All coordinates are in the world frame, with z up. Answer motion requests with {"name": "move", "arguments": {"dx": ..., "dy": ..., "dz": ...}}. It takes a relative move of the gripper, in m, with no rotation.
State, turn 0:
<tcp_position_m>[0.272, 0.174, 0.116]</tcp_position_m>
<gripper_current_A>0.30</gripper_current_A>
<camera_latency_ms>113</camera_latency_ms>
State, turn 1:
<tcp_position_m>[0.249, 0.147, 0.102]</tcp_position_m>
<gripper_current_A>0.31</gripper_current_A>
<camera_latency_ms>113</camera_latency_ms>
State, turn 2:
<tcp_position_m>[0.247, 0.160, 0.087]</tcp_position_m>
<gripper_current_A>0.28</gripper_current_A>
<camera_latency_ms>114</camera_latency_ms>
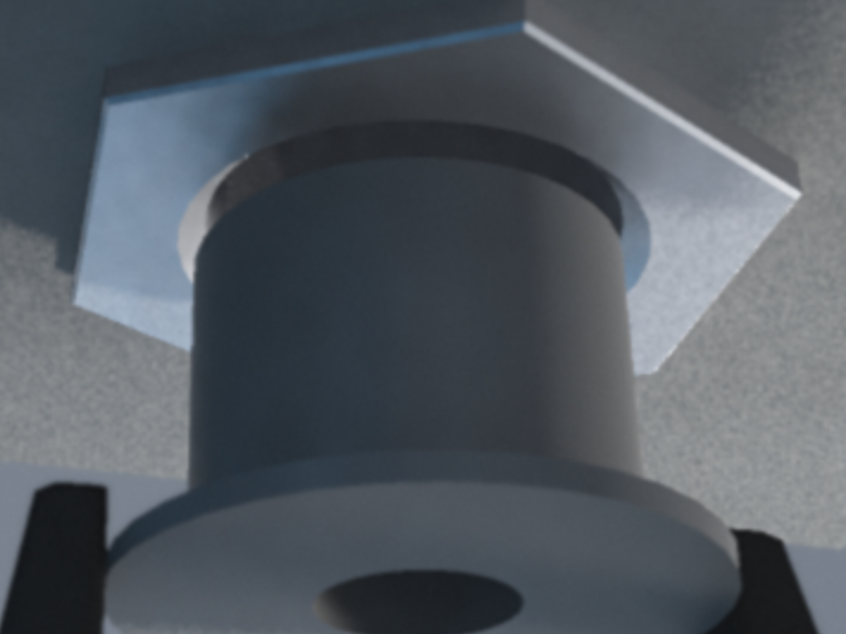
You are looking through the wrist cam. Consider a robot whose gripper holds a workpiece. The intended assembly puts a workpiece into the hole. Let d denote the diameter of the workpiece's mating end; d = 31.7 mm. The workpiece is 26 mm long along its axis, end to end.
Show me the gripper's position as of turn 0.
[0.272, 0.174, 0.116]
